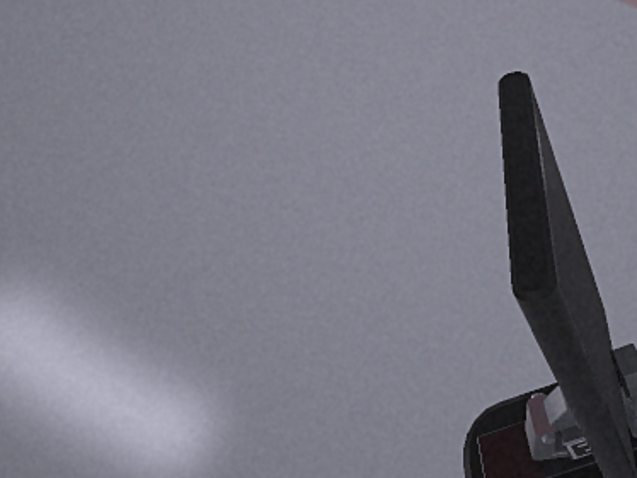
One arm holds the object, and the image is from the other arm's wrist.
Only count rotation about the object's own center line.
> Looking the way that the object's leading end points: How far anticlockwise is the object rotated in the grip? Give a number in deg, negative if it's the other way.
10
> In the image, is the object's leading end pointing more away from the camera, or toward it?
toward
